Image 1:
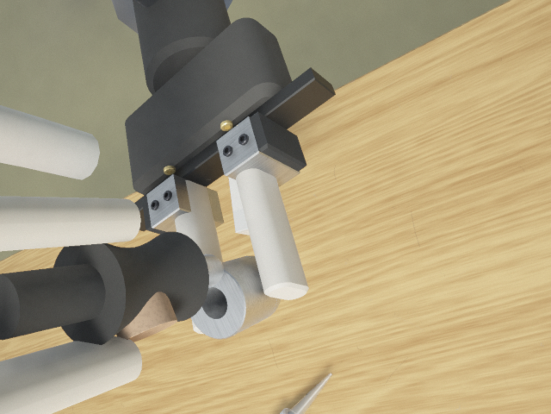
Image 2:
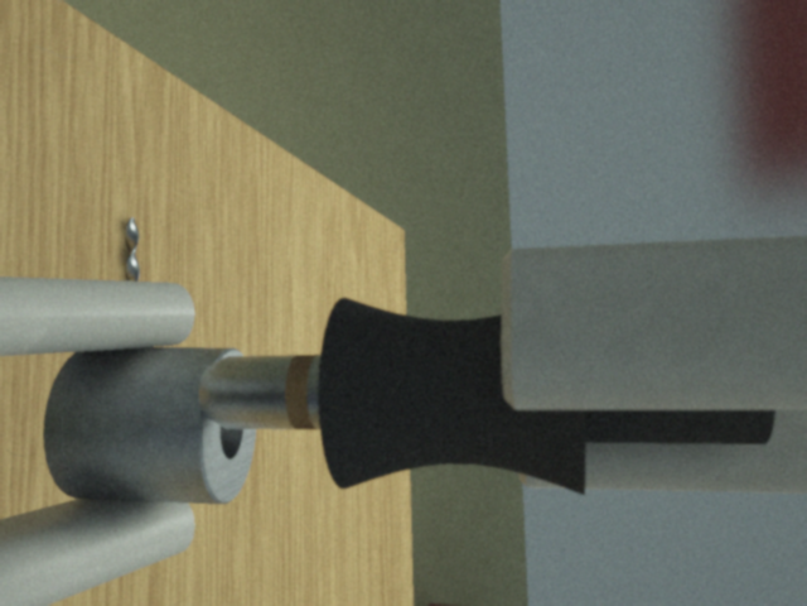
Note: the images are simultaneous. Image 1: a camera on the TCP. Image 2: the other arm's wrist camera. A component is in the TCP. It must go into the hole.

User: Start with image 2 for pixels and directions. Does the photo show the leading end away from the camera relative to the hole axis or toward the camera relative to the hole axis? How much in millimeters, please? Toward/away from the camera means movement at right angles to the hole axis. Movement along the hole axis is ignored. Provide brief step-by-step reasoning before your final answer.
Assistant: Image 2: leading end at (211, 392), hole at (232, 425)
Image 1: leading end at (214, 269), hole at (214, 303)
Let g be the gap along the axis, d the offset away from image 2's camera, and s the offset downward in image 2
s ≈ -4.8 mm
In image 2 it looks -3.3 mm out along the axis: 0.94 g + 0.35 d + 0.01 s = -3.3
In image 1 it looks -10.2 mm across the axis (down is positive): 1.0 d - 0.05 s = -10.2
Solving: g = 0.4 mm, d = -10.4 mm
So: Toward, 10.4 mm
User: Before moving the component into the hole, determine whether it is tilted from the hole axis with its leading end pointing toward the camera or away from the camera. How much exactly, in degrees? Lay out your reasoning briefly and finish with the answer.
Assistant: If it were straight, the component would be seen about 68° from end-on
It's seen about 64° from end-on
Its back end leans 68 - 64 = 4° toward the camera, so its leading end points away from the camera
So: Away, 4 degrees
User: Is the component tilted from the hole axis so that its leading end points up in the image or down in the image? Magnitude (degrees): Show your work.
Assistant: Leading end at (211, 392)
30 mm back along its center line: (416, 391)
If it were straight, that would be at (418, 396)
The difference has a component of 4.4 px up in the image
At about 7.39 px/mm, that's 4.4 / 7.39 = 0.6 mm
Its back end leans asin(0.6 / 30) = 1° that way, so its leading end points down in the image
So: Down, 1 degree
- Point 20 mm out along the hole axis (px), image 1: (174, 319)
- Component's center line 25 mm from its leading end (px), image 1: (161, 278)
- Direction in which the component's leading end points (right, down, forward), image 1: [0.51, 0.00, 0.86]
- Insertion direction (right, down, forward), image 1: [0.50, -0.07, 0.86]
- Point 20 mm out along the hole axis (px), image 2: (357, 428)
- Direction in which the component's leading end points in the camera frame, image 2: [-0.98, 0.03, 0.21]
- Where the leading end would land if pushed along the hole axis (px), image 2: (208, 392)
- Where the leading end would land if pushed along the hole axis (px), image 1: (215, 268)
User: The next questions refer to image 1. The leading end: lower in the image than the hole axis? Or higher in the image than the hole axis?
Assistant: Higher
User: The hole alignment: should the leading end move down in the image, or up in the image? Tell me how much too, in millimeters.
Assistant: Down, 10.5 mm
